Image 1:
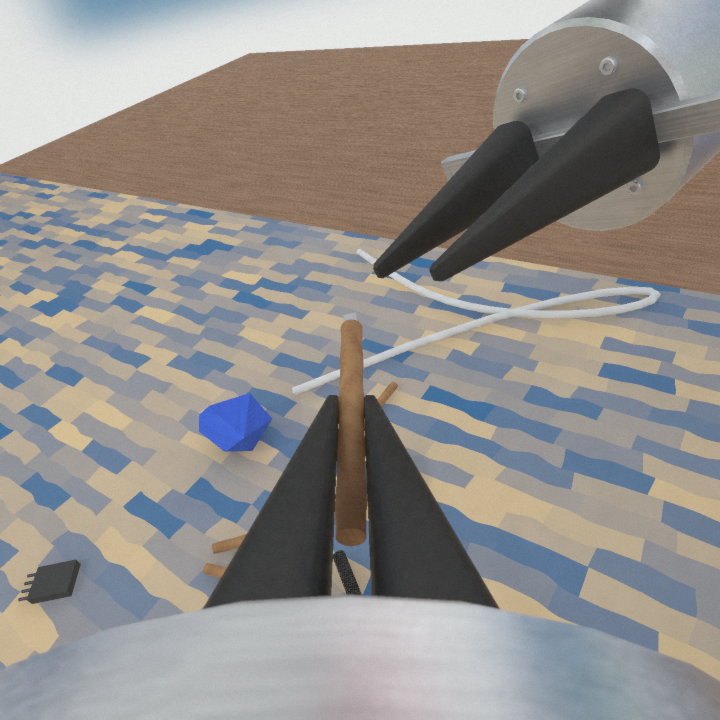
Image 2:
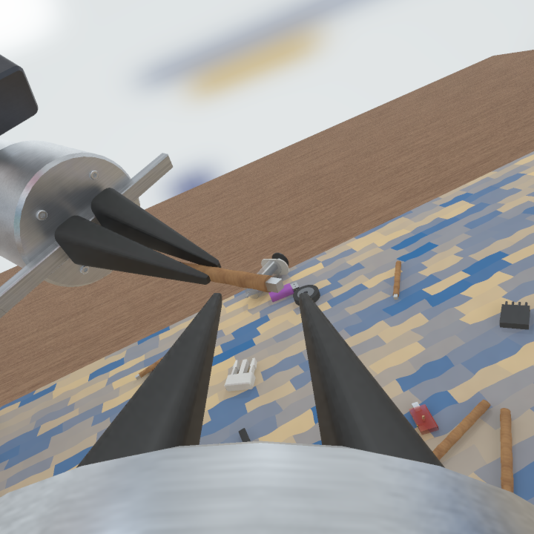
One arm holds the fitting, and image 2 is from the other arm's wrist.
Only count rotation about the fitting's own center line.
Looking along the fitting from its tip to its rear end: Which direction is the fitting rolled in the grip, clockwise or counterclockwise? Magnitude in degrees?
15° clockwise

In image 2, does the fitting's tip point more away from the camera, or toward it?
Toward

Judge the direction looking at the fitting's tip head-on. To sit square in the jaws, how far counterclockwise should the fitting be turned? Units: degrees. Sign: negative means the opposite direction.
+15
